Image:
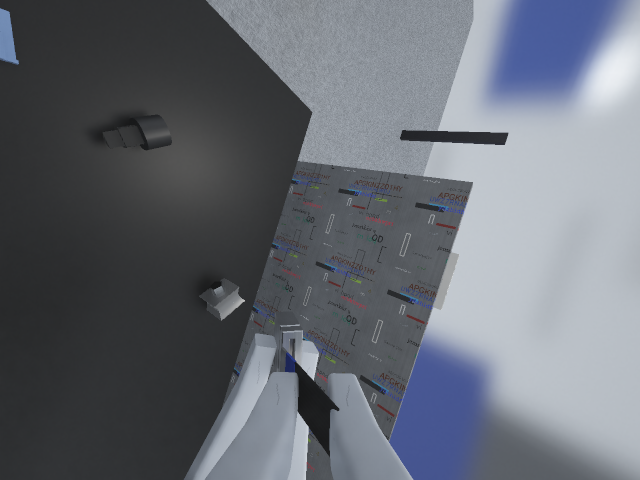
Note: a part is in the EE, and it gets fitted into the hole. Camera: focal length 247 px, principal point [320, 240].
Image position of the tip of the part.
[281, 366]
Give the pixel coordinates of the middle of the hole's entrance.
[291, 358]
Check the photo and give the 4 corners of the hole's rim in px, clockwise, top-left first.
[289, 339], [295, 339], [292, 378], [287, 378]
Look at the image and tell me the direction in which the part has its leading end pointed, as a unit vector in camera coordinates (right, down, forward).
[-0.55, -0.11, 0.82]
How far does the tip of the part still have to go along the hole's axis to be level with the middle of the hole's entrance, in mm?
7.0 mm
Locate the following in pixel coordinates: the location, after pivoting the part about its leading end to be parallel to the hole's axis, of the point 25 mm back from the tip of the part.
[295, 419]
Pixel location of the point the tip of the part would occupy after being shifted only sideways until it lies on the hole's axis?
[295, 368]
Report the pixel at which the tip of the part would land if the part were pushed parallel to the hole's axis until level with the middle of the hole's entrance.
[278, 356]
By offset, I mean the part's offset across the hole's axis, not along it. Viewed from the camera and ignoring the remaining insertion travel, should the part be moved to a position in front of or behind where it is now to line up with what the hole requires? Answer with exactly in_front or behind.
behind
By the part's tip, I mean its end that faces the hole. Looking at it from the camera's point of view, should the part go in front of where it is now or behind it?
behind
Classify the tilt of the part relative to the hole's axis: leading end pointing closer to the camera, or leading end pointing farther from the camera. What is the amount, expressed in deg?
closer, 8 deg
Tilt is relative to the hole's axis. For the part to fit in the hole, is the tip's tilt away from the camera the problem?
No
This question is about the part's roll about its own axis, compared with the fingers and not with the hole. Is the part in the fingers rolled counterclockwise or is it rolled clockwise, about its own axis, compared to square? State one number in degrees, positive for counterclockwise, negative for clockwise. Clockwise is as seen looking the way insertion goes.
-2
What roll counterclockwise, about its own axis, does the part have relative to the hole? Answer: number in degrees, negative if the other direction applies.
1
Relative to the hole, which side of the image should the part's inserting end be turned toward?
Right
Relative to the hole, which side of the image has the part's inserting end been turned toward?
Left
